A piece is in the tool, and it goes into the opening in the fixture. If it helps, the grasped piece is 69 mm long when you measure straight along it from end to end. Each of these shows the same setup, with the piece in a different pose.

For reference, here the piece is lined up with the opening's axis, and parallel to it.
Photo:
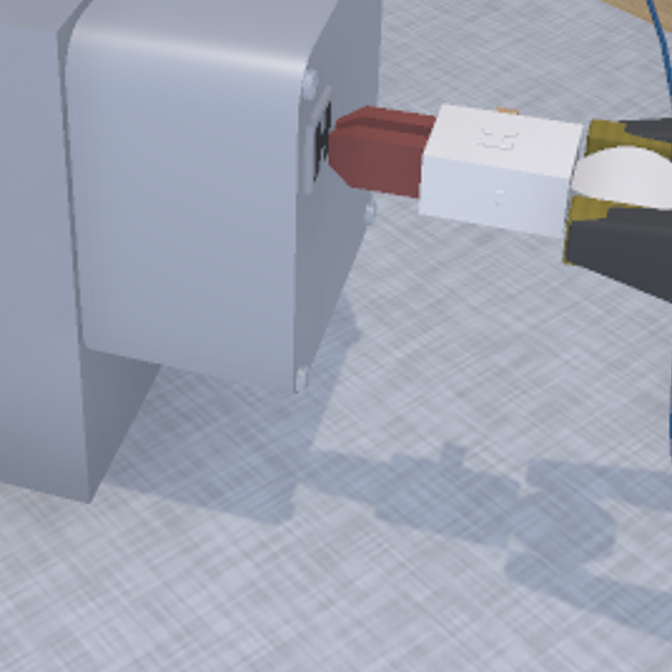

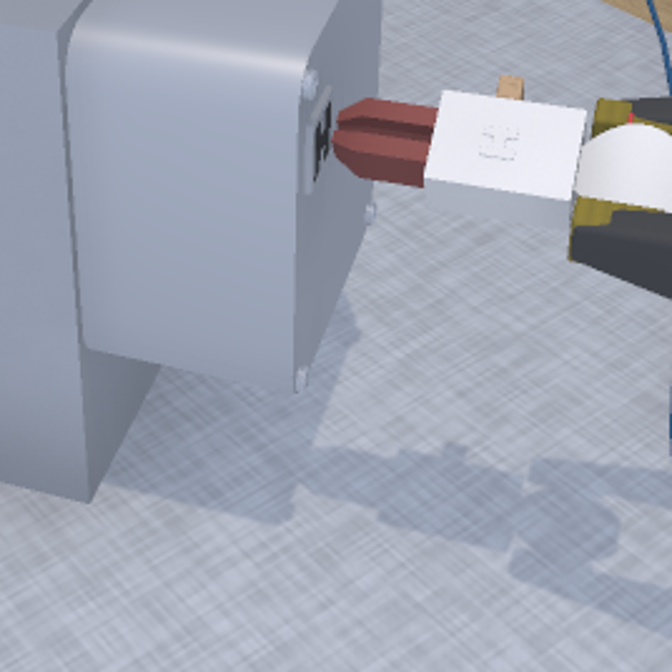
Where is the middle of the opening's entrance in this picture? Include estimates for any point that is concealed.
x=322, y=140
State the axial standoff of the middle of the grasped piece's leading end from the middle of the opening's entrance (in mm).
2.8 mm

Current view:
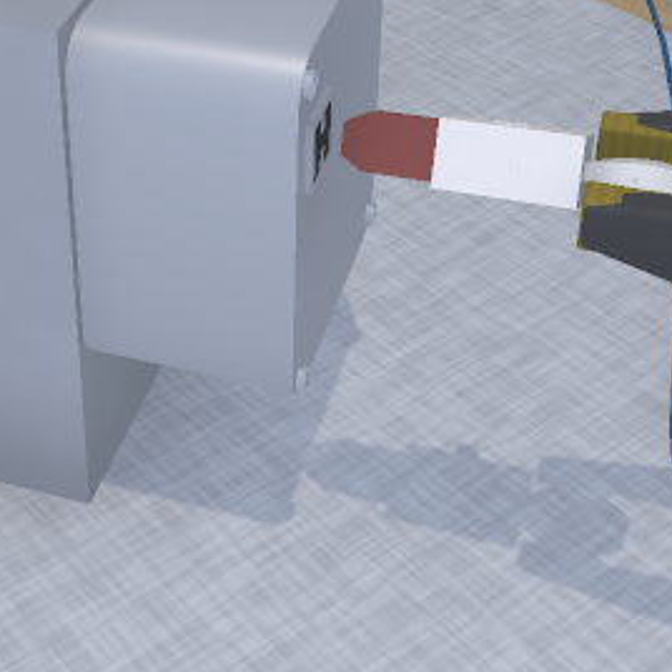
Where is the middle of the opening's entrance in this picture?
x=322, y=140
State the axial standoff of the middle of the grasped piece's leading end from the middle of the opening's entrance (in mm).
4.1 mm

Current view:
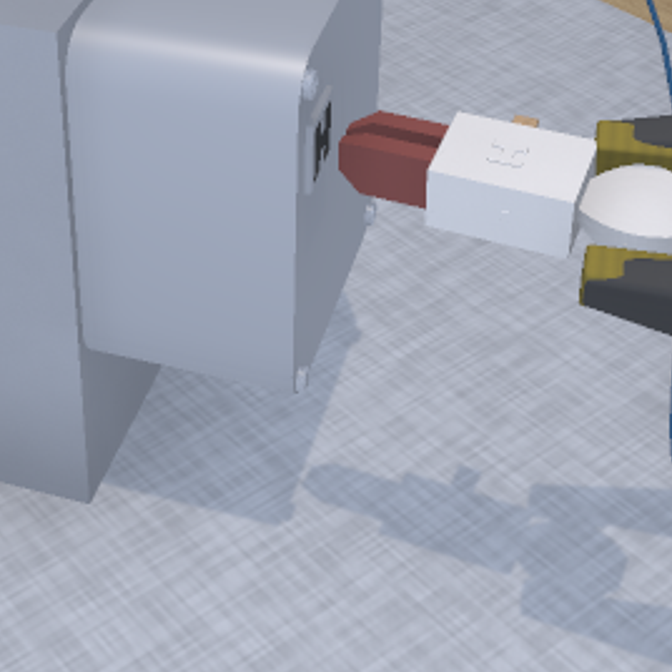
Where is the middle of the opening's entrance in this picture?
x=322, y=140
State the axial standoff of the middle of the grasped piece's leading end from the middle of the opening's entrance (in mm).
5.2 mm

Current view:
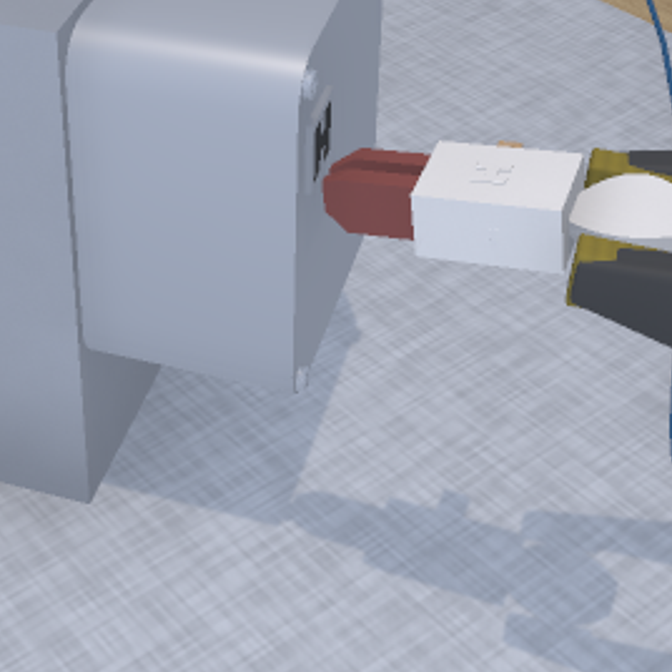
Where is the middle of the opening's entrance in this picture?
x=322, y=140
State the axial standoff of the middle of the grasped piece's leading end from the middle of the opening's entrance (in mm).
4.5 mm

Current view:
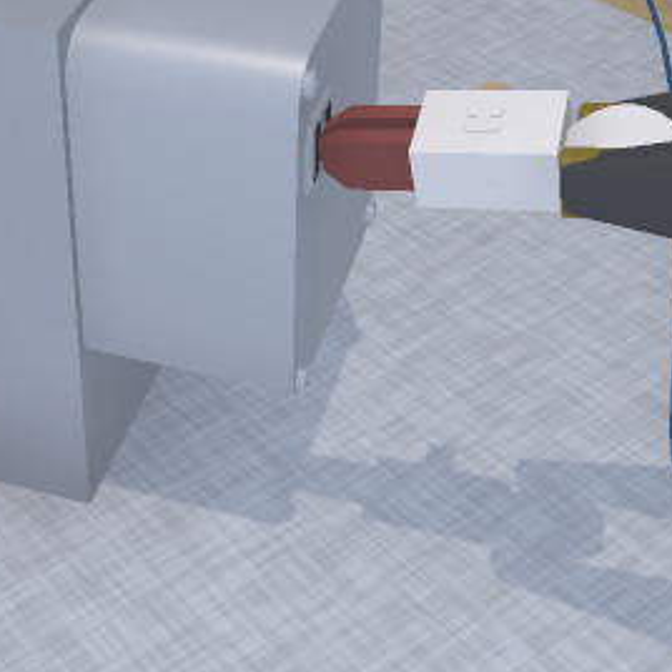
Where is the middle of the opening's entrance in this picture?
x=322, y=140
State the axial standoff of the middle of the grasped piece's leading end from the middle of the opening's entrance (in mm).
0.8 mm

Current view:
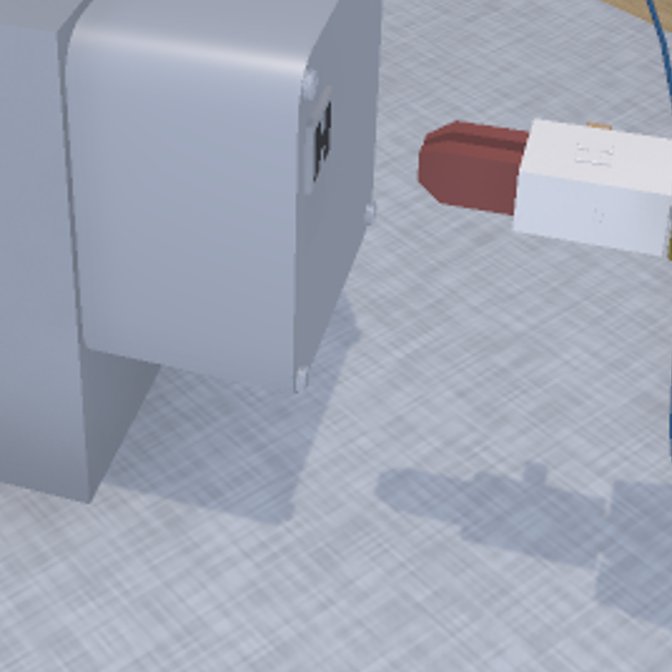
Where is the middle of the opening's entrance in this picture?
x=322, y=140
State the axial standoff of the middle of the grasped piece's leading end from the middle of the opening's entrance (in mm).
20.3 mm

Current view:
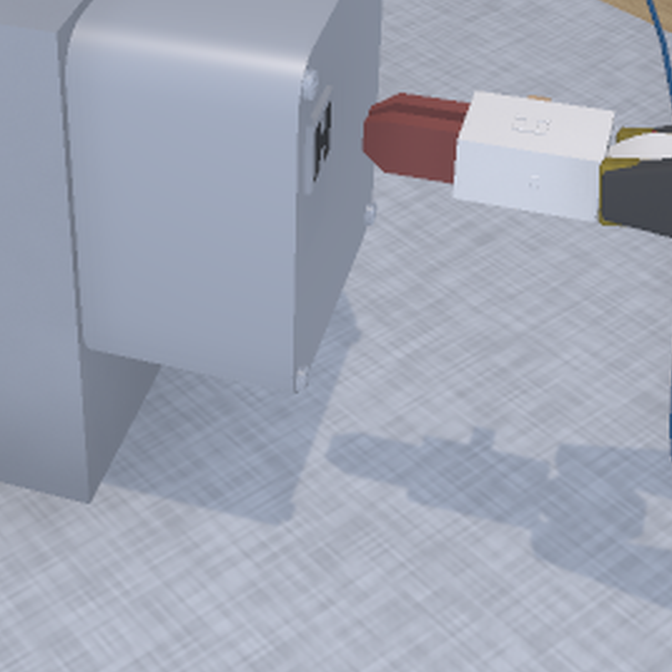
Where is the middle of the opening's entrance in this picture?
x=322, y=140
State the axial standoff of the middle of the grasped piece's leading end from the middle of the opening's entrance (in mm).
7.4 mm
